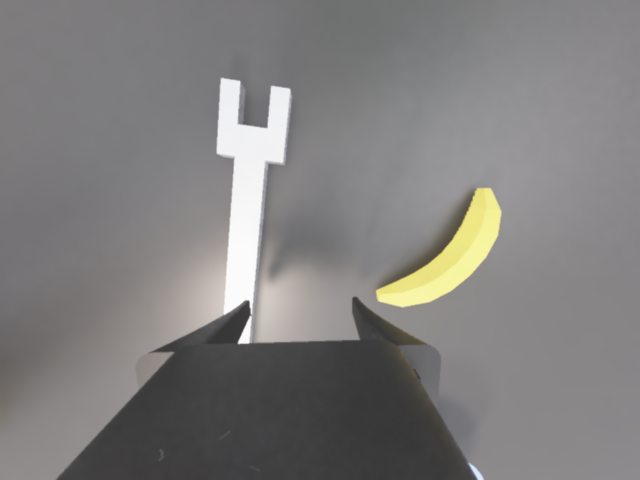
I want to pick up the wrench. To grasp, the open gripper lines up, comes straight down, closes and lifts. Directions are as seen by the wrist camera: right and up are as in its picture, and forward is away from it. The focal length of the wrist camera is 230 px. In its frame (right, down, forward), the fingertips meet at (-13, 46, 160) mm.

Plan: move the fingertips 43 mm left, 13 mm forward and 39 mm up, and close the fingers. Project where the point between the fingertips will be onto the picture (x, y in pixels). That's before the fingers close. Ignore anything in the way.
(245, 248)

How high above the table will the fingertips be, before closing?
8 mm

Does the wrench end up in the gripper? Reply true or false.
true

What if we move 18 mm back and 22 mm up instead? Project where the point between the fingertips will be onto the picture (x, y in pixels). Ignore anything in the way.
(299, 278)

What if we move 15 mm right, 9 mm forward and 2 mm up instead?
(322, 300)
